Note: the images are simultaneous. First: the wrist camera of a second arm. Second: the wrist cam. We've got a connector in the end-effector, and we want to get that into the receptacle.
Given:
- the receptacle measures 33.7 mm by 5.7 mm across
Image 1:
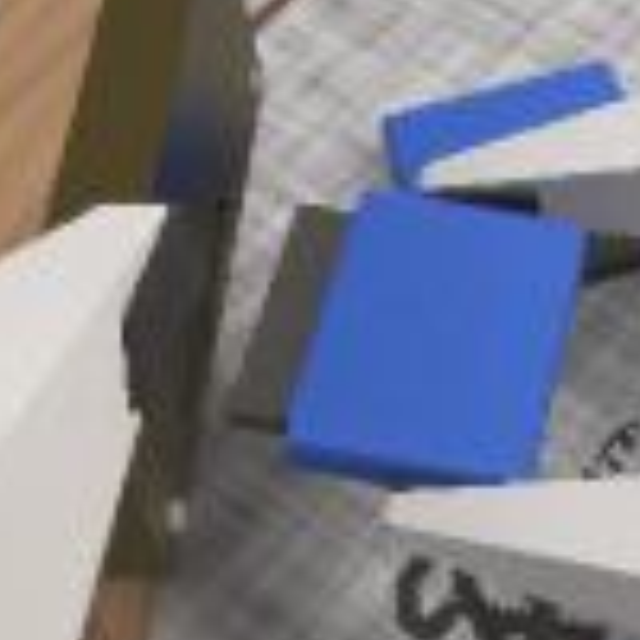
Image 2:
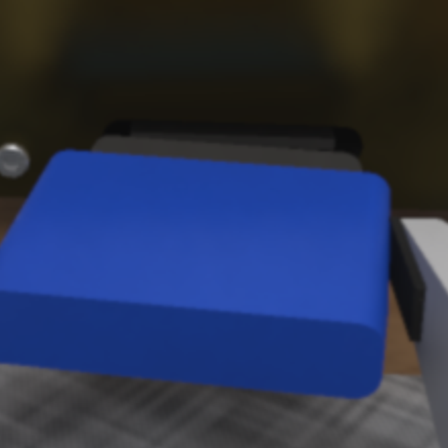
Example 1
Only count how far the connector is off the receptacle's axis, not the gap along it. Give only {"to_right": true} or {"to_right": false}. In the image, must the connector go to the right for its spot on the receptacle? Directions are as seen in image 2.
{"to_right": true}

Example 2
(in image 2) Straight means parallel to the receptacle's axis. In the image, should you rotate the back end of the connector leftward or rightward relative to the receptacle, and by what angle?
Rightward, 9°

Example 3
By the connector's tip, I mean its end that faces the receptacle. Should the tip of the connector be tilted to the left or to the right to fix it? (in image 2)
The tip should be tilted to the left.

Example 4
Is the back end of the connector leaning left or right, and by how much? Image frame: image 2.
Left, 9°

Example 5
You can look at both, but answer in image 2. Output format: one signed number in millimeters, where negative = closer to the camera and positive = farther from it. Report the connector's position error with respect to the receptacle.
-0.9

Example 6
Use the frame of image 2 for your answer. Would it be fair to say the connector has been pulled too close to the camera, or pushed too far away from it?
pulled

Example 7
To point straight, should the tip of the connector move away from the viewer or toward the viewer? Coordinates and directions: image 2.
away

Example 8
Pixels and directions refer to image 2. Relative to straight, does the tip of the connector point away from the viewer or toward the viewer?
toward

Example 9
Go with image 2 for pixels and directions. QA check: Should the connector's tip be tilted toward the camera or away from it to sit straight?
The tip should be tilted 4° away from the camera.
